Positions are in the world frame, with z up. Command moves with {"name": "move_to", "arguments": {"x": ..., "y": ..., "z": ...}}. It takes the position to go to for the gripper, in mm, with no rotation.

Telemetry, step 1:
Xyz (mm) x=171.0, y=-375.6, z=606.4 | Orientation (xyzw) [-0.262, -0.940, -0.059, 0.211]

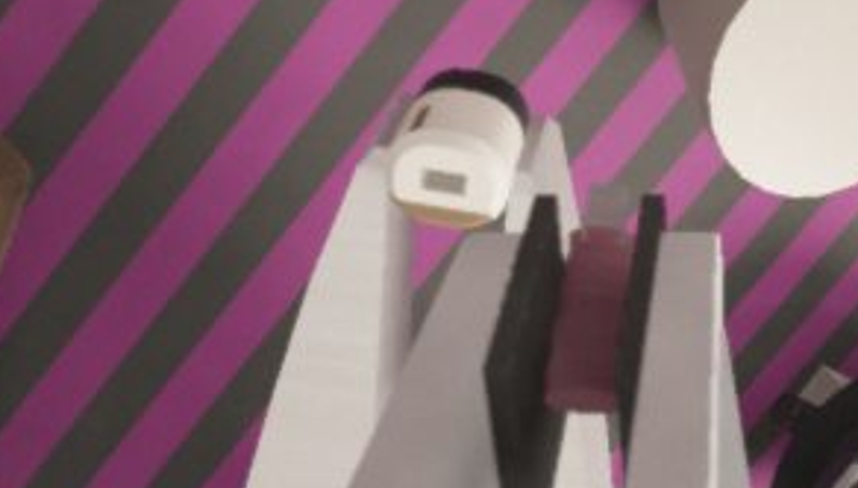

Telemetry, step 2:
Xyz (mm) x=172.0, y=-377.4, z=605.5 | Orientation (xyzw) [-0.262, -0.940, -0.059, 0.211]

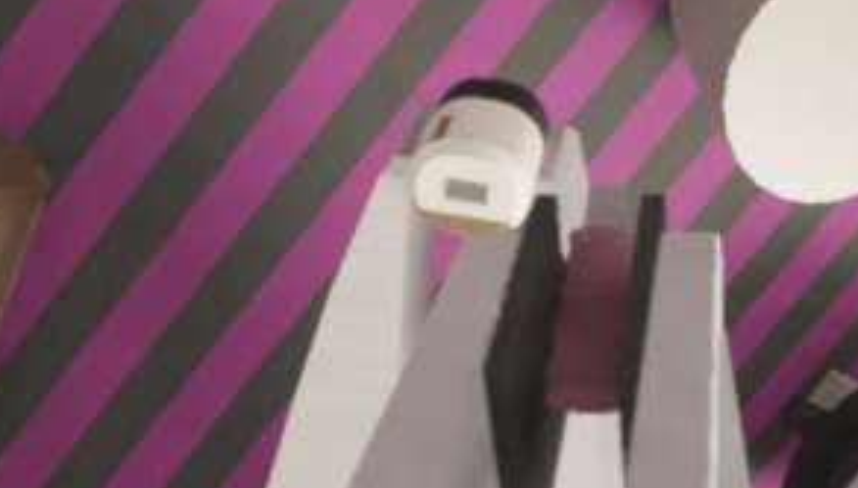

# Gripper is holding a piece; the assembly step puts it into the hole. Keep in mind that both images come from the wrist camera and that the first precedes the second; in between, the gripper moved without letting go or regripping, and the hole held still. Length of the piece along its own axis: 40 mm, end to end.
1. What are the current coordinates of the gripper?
x=172.0, y=-377.4, z=605.5
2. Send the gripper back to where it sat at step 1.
{"name": "move_to", "arguments": {"x": 171.0, "y": -375.6, "z": 606.4}}
